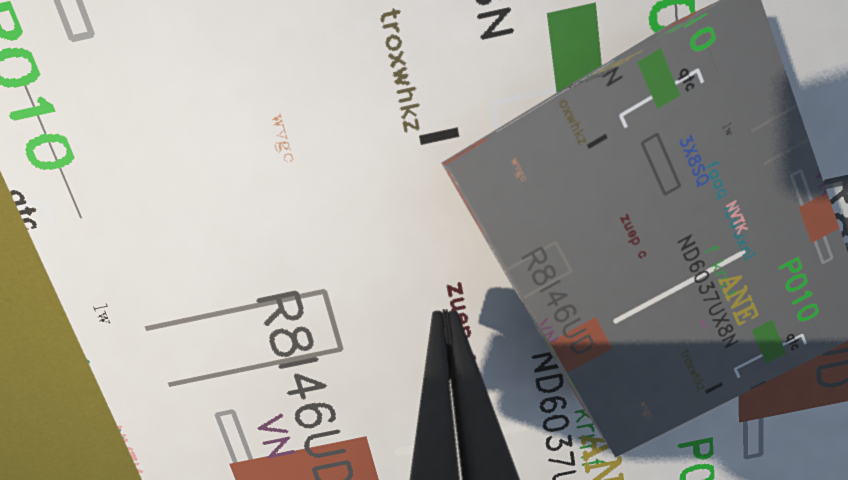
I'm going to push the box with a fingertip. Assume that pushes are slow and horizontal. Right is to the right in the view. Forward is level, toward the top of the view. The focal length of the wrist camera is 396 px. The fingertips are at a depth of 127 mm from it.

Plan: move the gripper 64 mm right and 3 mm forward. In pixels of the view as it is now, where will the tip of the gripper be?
(643, 315)

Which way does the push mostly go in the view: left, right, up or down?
right

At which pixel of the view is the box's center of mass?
(643, 240)

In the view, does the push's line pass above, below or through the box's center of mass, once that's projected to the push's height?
Below it

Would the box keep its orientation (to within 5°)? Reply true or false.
false
